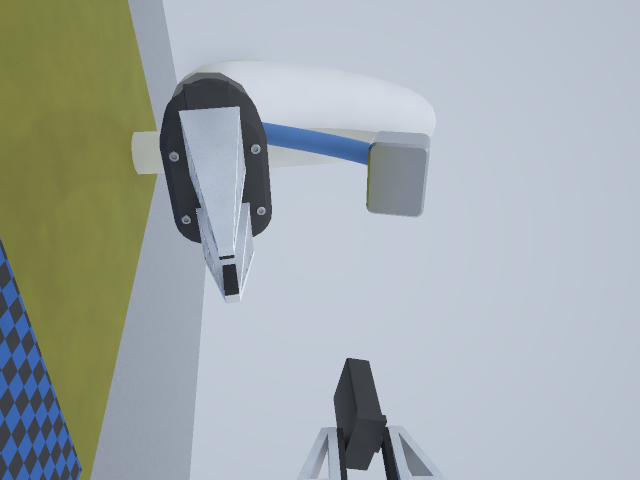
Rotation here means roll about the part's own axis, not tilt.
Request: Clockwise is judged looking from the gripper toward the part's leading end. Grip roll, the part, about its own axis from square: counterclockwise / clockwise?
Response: clockwise
